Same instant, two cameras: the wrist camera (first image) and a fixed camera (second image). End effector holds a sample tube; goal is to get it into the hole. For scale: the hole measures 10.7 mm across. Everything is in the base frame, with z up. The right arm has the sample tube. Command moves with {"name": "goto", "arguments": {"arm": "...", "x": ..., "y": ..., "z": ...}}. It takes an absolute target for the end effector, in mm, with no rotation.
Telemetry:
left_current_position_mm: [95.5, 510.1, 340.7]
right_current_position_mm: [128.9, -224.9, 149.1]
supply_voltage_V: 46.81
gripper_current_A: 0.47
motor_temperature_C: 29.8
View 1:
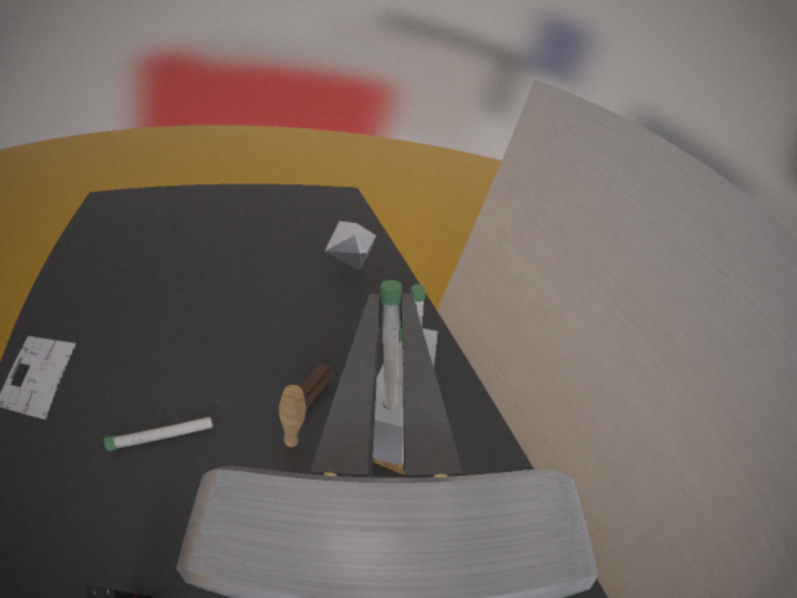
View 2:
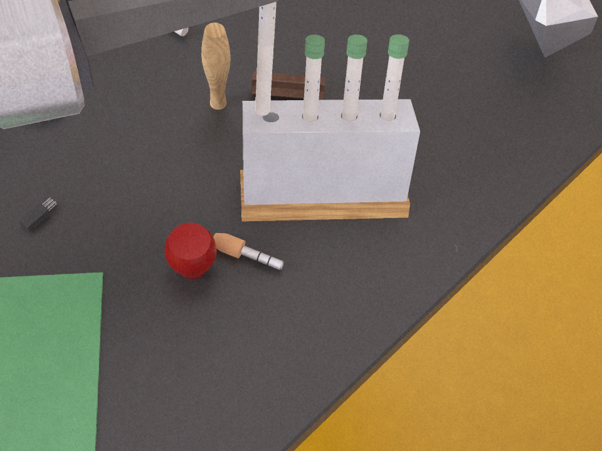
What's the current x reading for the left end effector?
95.5
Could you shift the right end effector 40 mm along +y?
{"name": "goto", "arguments": {"arm": "right", "x": 128.9, "y": -184.9, "z": 149.1}}
